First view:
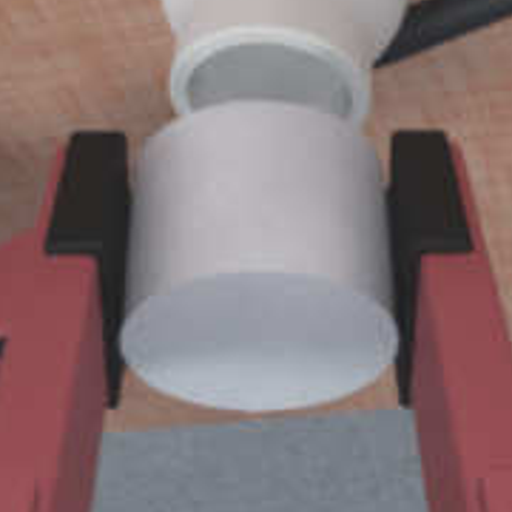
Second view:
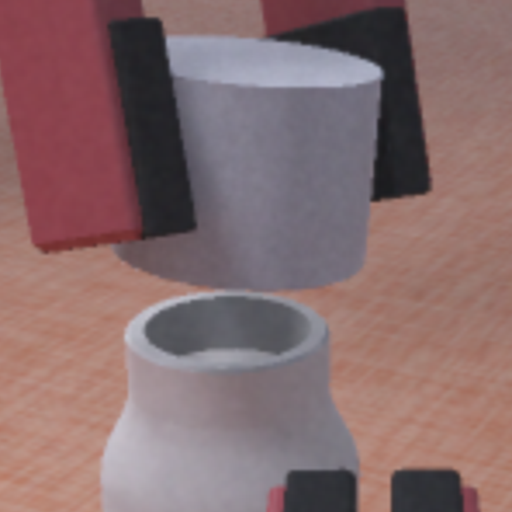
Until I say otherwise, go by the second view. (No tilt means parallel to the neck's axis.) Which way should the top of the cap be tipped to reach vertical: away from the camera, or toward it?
toward

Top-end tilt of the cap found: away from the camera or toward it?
The top end is tilted 4° away from the camera.

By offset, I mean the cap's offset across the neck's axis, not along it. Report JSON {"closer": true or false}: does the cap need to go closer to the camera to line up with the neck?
{"closer": false}

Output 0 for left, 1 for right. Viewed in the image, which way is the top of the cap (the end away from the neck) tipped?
1

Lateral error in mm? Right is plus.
1.8 mm
